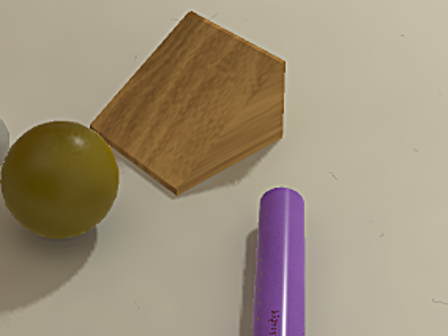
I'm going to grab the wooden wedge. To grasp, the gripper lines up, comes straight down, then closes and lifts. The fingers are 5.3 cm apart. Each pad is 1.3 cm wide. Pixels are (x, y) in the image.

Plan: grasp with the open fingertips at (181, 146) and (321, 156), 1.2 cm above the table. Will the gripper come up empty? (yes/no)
yes
